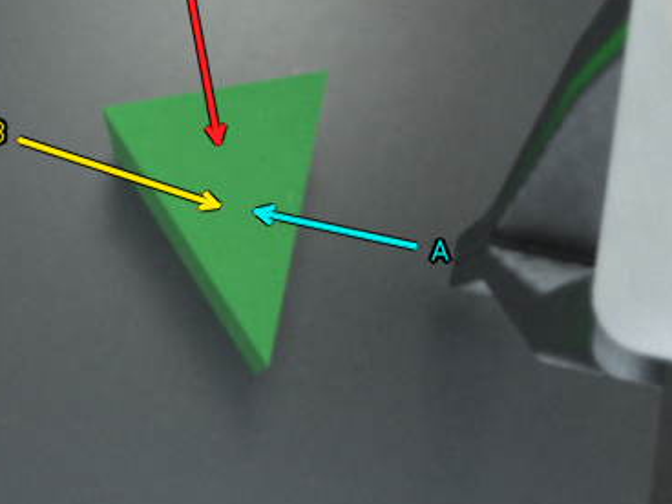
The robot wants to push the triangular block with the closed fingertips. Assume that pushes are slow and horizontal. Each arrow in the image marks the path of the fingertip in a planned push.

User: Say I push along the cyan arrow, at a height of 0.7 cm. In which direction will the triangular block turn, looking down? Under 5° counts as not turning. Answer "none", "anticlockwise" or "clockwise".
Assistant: none
